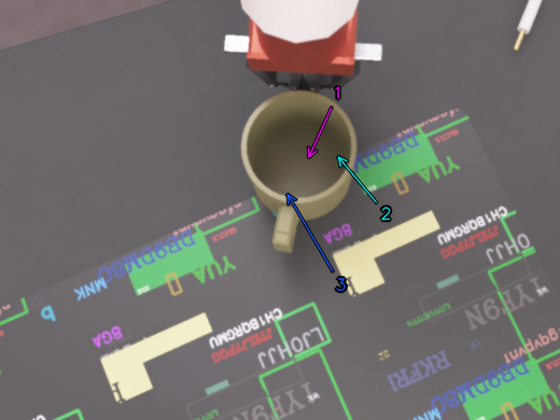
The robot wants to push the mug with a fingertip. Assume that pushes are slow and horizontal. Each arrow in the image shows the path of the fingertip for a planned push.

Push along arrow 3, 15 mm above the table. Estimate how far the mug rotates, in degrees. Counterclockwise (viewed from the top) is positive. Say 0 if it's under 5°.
-44
